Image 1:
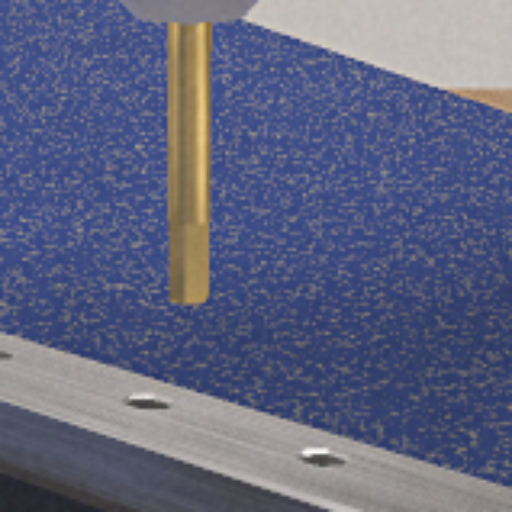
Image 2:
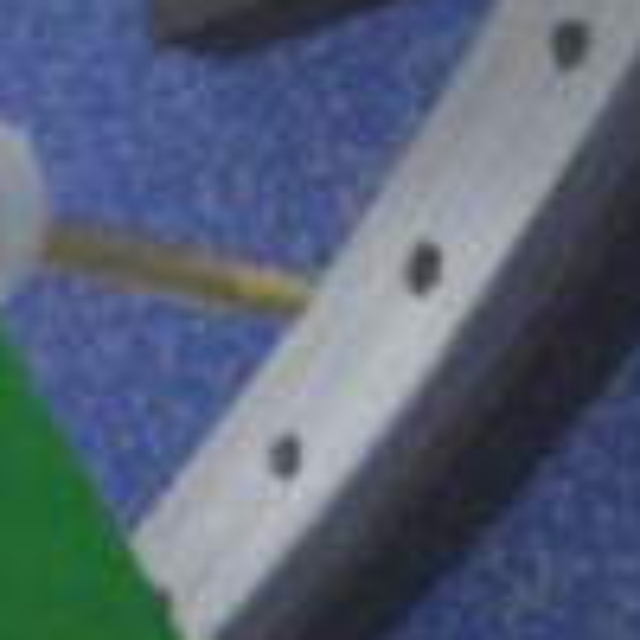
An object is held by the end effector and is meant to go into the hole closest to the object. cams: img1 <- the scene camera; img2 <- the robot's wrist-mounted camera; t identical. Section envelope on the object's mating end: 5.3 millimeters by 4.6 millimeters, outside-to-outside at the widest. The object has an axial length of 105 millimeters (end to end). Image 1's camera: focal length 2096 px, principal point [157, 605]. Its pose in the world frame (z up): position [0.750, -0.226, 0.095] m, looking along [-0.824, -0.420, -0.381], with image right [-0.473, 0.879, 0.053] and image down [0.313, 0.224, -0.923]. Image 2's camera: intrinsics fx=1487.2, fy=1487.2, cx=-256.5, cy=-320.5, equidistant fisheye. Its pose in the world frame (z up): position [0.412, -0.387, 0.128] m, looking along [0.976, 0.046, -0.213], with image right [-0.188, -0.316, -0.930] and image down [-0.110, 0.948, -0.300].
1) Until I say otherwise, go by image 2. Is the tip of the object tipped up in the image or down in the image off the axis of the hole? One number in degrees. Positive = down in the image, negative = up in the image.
3
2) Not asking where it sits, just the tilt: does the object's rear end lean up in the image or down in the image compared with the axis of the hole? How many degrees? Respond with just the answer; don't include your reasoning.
Up, 3°
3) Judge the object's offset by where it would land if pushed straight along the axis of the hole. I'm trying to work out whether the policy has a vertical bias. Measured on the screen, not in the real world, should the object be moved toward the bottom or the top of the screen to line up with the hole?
Top
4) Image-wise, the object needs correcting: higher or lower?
Higher
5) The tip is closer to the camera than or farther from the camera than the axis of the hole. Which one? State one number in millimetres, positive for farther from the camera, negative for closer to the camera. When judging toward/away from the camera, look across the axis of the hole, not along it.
2.1
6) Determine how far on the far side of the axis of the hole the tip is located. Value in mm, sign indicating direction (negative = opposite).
2.1
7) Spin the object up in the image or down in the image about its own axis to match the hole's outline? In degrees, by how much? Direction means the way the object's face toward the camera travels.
Unclear from this view: somewhere between 22° up and 23° down. A closer look or another angle would help.
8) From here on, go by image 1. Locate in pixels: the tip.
[188, 300]
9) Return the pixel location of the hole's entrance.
[147, 401]
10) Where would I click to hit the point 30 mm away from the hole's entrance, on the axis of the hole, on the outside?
[160, 165]
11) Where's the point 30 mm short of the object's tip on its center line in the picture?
[189, 51]
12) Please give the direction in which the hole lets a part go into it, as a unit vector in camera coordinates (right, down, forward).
[-0.05, 0.92, 0.38]
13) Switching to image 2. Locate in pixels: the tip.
[298, 299]
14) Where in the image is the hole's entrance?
[421, 269]
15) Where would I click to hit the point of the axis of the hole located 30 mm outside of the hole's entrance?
[192, 235]
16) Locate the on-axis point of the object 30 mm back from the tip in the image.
[48, 243]
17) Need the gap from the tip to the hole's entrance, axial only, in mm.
14.1 mm
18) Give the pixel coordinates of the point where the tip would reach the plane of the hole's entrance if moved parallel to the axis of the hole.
[399, 311]
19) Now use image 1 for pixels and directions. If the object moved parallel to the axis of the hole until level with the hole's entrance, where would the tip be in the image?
[182, 409]
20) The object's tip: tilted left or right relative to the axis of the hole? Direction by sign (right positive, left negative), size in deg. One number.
3
